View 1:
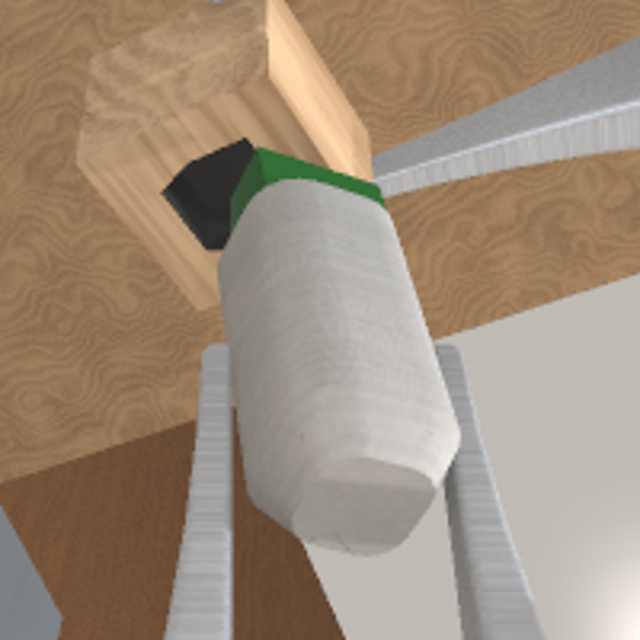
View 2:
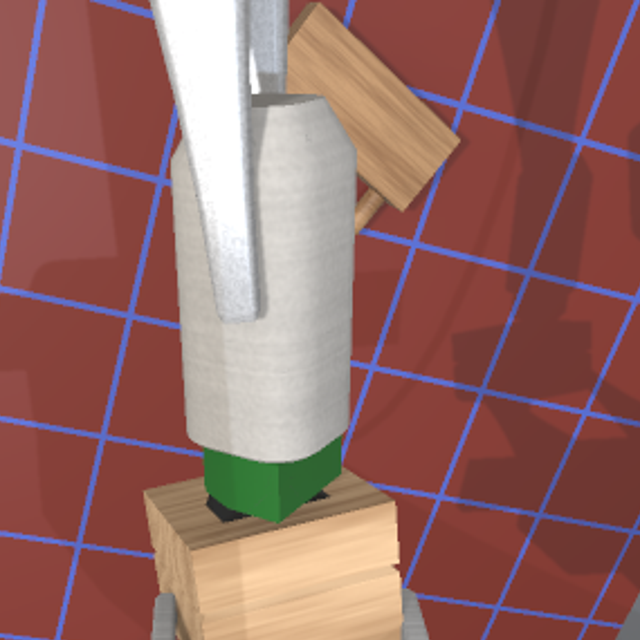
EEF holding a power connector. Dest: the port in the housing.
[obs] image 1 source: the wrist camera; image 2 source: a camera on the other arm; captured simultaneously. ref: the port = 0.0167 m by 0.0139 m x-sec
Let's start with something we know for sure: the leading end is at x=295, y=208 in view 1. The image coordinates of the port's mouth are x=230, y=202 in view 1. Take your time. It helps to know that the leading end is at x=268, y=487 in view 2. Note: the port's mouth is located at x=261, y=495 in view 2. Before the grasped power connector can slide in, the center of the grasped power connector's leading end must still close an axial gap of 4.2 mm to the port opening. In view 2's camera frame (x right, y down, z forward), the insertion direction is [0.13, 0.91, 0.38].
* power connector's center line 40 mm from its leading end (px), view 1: x=346, y=435
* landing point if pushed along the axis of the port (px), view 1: x=294, y=186
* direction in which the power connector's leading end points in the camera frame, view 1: [-0.09, -0.59, 0.80]

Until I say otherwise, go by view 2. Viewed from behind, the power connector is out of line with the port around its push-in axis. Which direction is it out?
Counterclockwise

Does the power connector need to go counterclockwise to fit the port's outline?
No
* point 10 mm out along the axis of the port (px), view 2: x=253, y=431
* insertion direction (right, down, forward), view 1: [0.02, -0.68, 0.73]

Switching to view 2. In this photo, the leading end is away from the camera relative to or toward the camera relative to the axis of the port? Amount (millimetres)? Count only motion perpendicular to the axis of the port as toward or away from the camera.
toward, 8.4 mm
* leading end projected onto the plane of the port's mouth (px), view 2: x=272, y=515

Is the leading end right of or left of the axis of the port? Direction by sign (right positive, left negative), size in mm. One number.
1.2
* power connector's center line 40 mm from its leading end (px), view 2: x=264, y=189

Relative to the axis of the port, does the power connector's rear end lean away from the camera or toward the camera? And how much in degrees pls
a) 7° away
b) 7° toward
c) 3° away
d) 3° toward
b
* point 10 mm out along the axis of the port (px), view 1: x=229, y=256

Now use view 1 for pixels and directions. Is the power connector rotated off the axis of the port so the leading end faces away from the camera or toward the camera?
away

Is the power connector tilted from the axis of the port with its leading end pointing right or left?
left

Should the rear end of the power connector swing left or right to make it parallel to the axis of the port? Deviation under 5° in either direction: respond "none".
left
